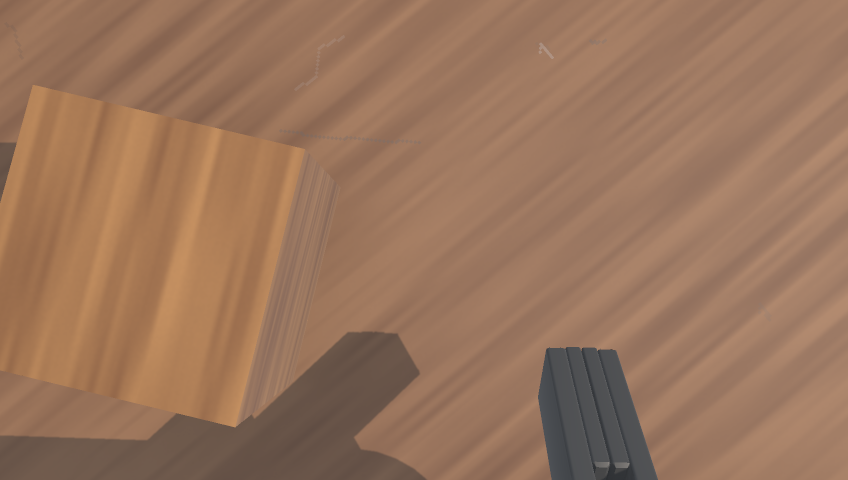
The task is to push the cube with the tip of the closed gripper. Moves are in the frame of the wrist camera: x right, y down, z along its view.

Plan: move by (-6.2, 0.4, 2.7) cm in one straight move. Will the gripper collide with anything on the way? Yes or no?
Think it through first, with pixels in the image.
Path of the gripper's tip: (575, 371) to (254, 367)
Height above the table: 4.3 cm to 1.7 cm
After 5.4 cm, a finger hits the cube at (278, 349).
Answer: Yes
